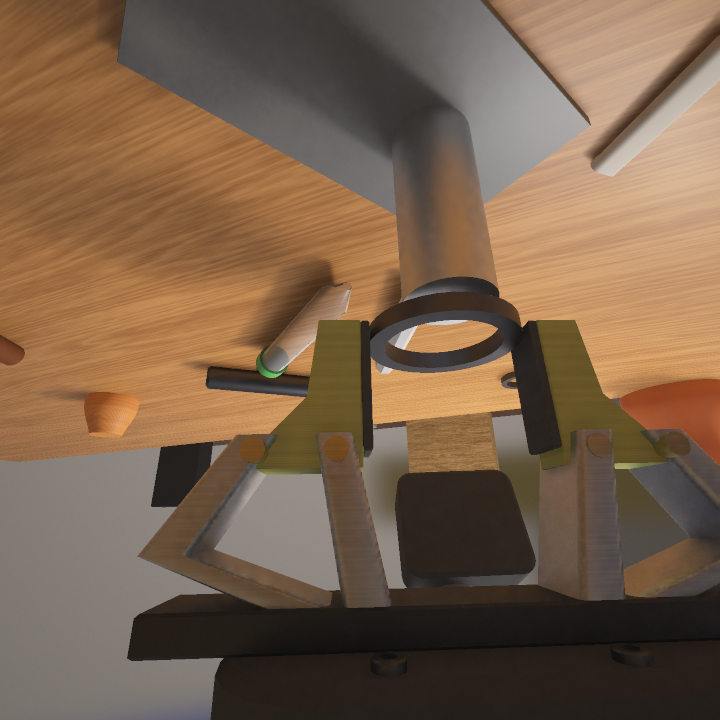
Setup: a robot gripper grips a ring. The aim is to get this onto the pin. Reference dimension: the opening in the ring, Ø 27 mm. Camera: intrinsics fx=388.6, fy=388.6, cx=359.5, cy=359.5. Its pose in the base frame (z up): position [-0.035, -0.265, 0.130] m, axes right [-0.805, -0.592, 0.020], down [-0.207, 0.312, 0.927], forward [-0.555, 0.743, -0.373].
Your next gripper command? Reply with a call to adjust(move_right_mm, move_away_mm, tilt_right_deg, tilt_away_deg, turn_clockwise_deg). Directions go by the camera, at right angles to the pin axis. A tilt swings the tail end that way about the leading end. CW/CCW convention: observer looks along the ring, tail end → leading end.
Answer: adjust(2.6, -9.3, 0, 0, 0)
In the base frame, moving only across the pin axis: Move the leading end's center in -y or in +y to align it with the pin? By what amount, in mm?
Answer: -y, 7.9 mm
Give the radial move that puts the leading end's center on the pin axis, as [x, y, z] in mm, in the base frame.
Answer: [5.5, -7.9, 0.0]
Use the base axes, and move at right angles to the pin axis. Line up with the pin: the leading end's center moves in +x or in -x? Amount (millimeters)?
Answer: +x, 5.5 mm
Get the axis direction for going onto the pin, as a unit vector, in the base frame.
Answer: [0.00, 0.00, -1.00]
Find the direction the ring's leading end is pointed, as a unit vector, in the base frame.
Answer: [0.00, 0.00, -1.00]
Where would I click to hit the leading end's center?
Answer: [440, 330]
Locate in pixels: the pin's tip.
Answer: [449, 303]
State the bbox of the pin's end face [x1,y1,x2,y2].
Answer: [402, 276, 499, 325]
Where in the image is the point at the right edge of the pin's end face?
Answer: [499, 296]
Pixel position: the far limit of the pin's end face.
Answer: [451, 324]
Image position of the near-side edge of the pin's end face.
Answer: [447, 277]
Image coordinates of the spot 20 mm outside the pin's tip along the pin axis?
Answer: [460, 392]
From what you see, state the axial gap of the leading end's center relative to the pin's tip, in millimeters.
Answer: 1.6 mm
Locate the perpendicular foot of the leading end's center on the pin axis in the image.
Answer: [450, 310]
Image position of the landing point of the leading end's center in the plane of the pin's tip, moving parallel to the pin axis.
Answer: [440, 324]
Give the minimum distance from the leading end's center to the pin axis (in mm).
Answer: 9.6 mm
